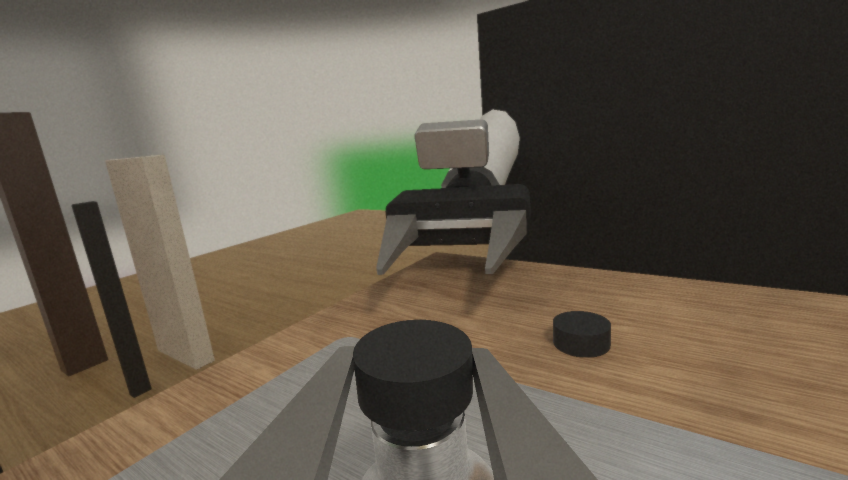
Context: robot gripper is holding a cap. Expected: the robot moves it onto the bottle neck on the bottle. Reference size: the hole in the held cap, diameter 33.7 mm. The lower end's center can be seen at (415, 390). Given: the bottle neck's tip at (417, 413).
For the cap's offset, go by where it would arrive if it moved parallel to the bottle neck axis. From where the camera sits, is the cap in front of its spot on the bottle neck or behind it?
in front
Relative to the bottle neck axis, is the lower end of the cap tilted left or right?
left
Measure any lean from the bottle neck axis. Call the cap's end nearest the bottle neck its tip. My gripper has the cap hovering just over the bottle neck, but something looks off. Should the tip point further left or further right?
Further right.
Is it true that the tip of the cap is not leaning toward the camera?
Yes
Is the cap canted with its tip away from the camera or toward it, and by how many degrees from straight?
Tip away from the camera, 2°
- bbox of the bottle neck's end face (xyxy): [372, 386, 462, 446]
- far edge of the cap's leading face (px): (412, 359)
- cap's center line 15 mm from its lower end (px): (412, 350)
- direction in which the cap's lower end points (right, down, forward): [0.05, 0.96, 0.27]
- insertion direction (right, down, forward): [0.09, 0.96, 0.25]
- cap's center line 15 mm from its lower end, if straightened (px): (410, 349)
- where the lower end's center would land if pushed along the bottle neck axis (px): (419, 423)
